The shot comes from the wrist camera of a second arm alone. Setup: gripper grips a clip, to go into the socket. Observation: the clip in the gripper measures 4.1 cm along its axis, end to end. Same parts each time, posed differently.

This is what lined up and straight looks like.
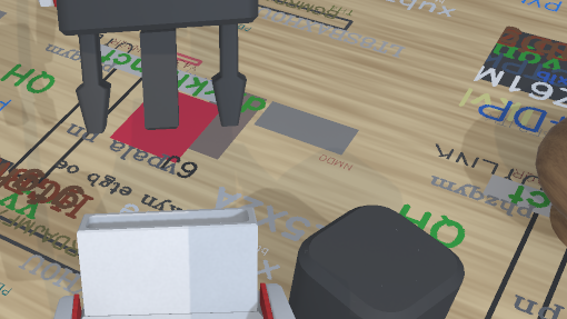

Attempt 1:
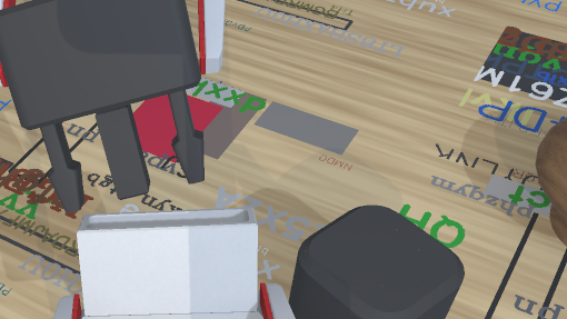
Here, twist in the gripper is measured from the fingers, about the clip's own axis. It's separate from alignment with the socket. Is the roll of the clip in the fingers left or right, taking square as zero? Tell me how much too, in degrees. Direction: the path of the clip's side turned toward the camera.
0°

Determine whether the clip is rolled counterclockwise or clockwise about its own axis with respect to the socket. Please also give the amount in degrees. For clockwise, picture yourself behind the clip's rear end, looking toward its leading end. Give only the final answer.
0°

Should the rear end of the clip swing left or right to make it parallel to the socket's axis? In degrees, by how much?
Right, 11°

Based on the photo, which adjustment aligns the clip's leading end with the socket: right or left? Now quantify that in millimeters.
Right, 6.3 mm

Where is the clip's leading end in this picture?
(135, 192)

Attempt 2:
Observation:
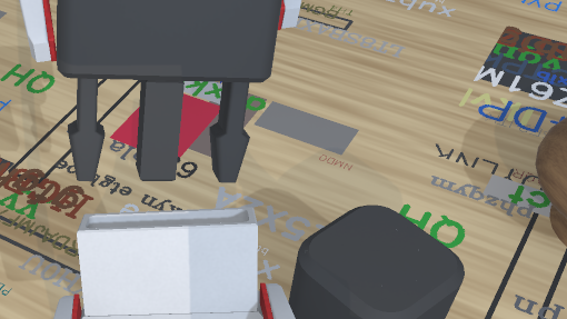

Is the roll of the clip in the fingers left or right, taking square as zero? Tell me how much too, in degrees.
Left, 1°

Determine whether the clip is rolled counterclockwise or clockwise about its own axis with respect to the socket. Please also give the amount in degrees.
Counterclockwise, 10°

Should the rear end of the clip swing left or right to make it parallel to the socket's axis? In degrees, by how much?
Left, 7°

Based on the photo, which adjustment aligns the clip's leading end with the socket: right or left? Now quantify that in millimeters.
Right, 1.9 mm

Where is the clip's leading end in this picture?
(155, 174)

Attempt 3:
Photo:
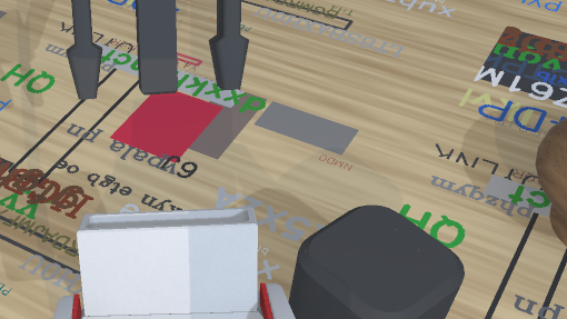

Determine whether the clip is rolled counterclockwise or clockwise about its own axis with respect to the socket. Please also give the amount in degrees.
Counterclockwise, 8°

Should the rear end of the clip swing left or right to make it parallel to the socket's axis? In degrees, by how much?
Left, 1°

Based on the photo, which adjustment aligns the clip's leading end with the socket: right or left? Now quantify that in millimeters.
Right, 0.5 mm

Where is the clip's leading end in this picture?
(158, 92)

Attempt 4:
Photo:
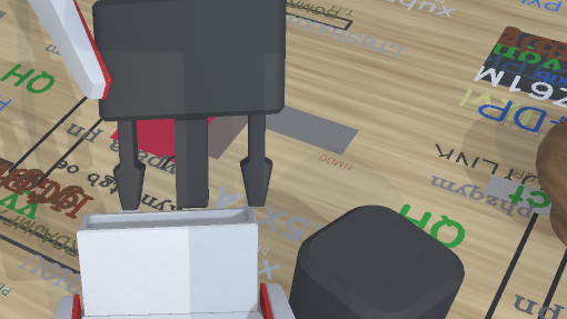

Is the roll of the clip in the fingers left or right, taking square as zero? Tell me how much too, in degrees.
Left, 30°

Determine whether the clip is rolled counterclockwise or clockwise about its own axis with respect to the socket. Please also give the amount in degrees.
Clockwise, 2°

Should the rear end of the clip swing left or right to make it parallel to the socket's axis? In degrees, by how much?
0°

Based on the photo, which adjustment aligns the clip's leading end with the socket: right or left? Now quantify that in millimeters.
Left, 5.6 mm

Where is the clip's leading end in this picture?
(193, 204)

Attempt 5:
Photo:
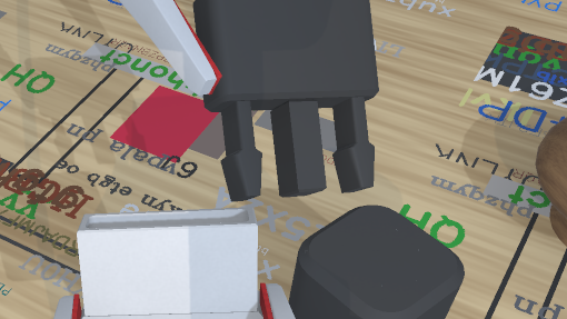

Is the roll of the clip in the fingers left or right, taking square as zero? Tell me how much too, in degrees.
Left, 9°

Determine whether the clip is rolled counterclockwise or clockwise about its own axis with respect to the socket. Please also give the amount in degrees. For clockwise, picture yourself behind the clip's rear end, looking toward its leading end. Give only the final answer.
Counterclockwise, 25°

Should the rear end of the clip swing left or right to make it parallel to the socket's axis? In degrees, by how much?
Right, 6°

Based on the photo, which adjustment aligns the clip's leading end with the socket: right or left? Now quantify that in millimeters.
Left, 27.9 mm

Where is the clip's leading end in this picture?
(302, 194)

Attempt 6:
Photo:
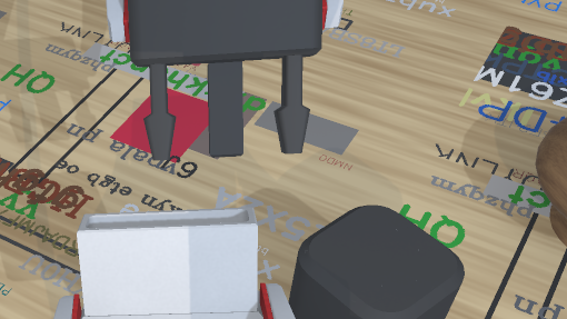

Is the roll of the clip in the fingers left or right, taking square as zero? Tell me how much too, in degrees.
0°

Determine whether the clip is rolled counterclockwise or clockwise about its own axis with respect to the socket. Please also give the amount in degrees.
Counterclockwise, 1°

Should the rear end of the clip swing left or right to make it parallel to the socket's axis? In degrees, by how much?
0°

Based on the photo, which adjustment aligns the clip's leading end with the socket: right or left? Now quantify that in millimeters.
Left, 12.5 mm

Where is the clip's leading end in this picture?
(226, 156)

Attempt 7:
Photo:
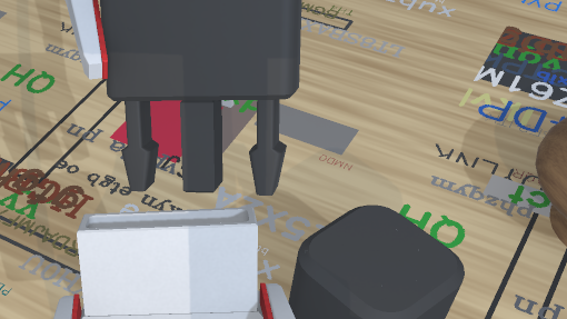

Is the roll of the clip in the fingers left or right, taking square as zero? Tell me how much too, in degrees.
Left, 26°

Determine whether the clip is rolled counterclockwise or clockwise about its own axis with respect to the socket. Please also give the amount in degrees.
Clockwise, 15°

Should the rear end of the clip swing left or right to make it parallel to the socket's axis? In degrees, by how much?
0°

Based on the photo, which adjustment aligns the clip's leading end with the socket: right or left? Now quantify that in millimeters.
Left, 7.8 mm

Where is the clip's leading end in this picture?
(203, 188)
